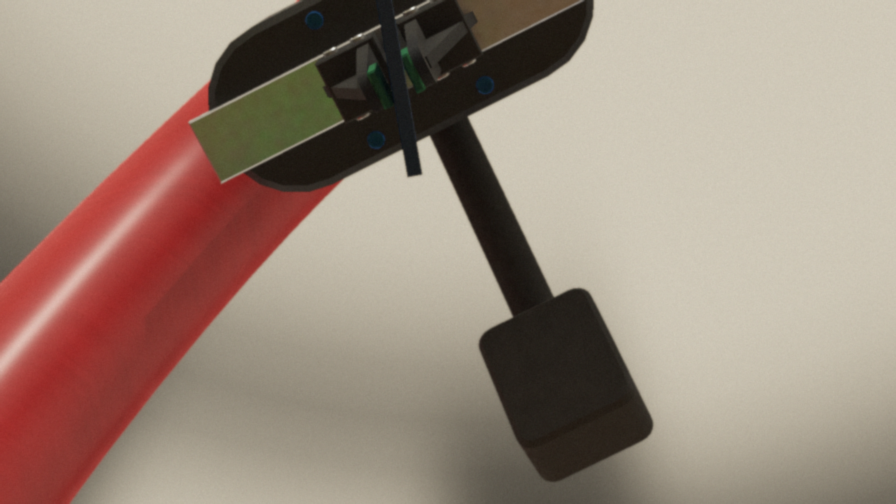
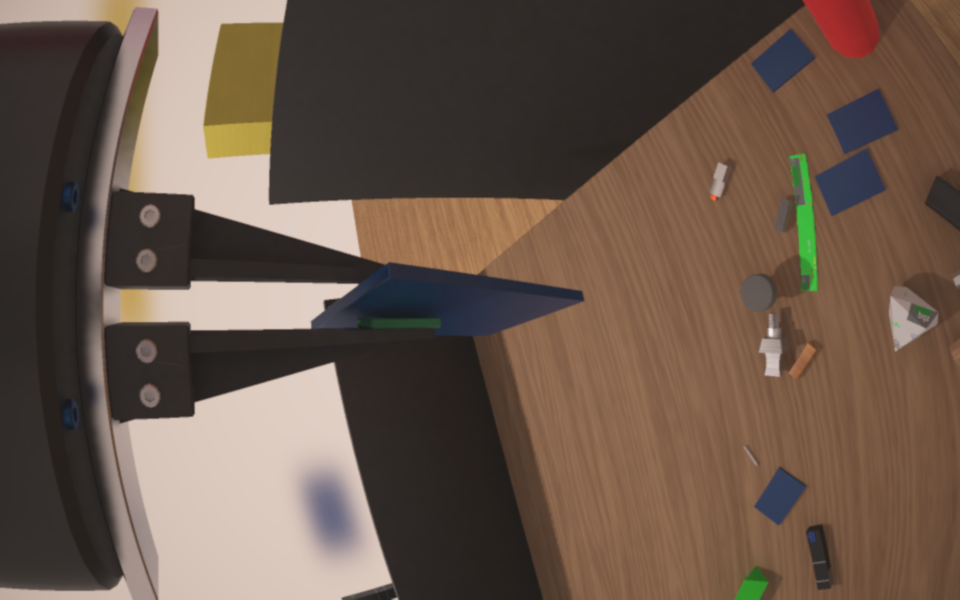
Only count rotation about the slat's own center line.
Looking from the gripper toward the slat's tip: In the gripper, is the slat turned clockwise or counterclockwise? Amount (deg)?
Counterclockwise, 17°

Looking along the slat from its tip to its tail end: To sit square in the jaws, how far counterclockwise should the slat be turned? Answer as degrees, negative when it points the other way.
17

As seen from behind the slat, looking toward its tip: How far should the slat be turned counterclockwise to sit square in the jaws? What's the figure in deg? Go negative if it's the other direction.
-17

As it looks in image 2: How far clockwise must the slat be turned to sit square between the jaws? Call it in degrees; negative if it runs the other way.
17

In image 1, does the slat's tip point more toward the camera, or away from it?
Toward
